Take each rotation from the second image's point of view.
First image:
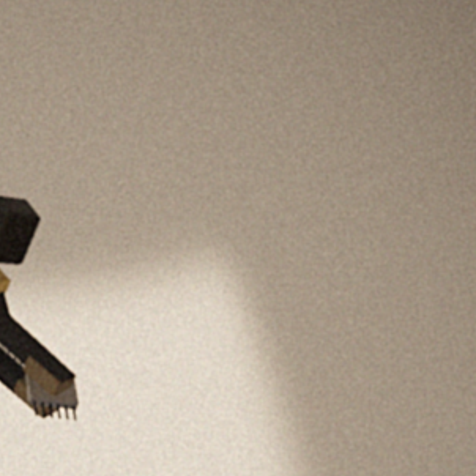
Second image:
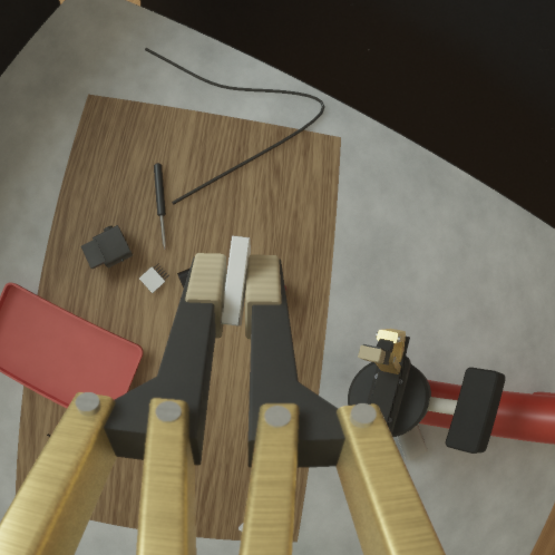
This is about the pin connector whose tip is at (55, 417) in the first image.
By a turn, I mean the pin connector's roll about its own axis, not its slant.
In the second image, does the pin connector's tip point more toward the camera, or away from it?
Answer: Away
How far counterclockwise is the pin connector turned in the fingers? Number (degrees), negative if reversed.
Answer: -6
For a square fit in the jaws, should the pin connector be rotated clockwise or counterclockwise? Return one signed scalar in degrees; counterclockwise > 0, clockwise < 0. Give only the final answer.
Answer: 6
